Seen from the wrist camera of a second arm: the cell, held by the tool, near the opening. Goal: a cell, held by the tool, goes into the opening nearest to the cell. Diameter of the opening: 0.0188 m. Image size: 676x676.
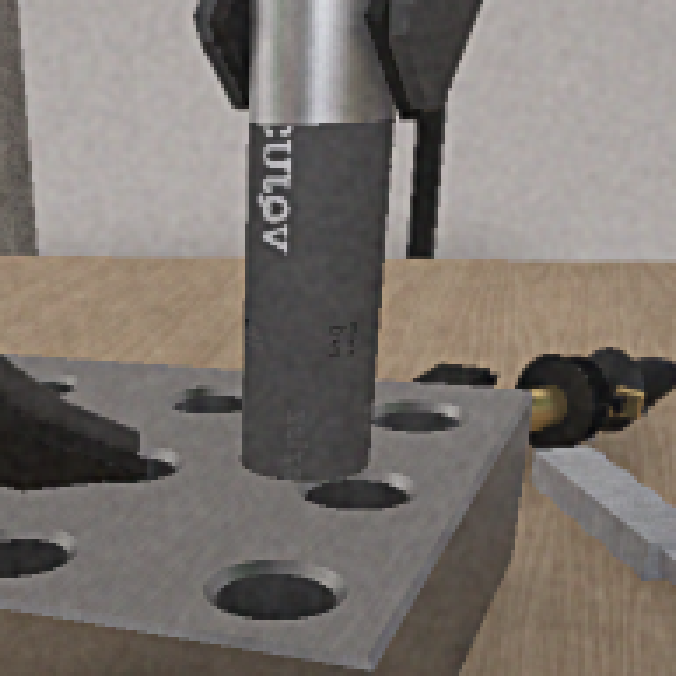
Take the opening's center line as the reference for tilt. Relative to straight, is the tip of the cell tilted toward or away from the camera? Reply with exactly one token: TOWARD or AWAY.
TOWARD
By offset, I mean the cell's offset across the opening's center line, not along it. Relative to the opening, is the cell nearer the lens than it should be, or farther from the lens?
Nearer
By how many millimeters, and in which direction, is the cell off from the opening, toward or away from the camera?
2 mm toward the camera
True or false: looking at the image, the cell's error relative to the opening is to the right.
True
